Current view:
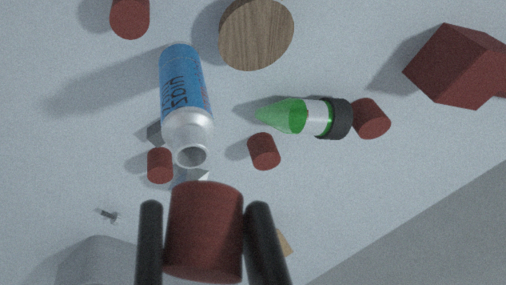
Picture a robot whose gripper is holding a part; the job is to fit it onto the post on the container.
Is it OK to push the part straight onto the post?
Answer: Not yet. Tilt the part's tail end 12° right and 13° closer to the camera, pivoting on its leading end. Shift the part 3.7 mm left and 30.7 mm farther from the camera. Then push it straight on.
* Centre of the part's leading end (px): [206, 195]
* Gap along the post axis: 47.2 mm
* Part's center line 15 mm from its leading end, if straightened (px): [213, 236]
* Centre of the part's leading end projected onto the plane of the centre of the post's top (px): [192, 108]
